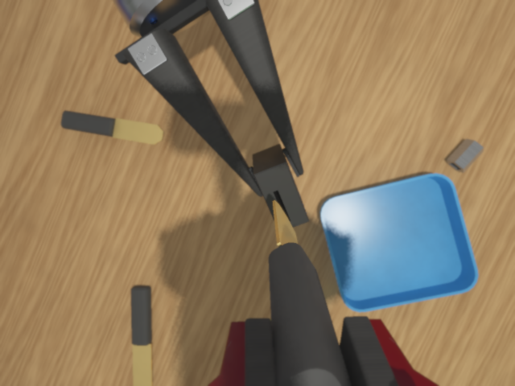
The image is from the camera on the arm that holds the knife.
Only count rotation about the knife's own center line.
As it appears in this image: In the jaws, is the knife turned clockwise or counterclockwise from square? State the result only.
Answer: Counterclockwise
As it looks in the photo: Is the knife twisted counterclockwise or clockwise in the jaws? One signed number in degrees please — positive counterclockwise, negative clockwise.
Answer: +32
